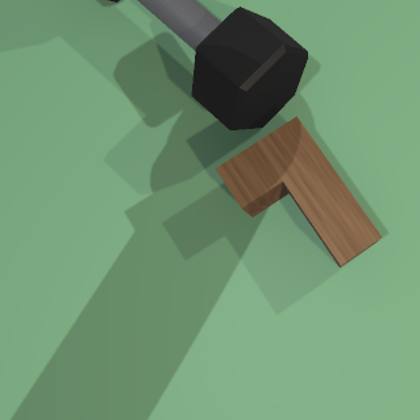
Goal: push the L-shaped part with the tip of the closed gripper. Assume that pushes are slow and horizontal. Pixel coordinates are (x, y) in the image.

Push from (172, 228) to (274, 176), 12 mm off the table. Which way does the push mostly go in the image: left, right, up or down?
right

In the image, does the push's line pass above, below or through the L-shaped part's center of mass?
Above it

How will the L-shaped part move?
It slides, and turns clockwise by about 20° (seen from above).
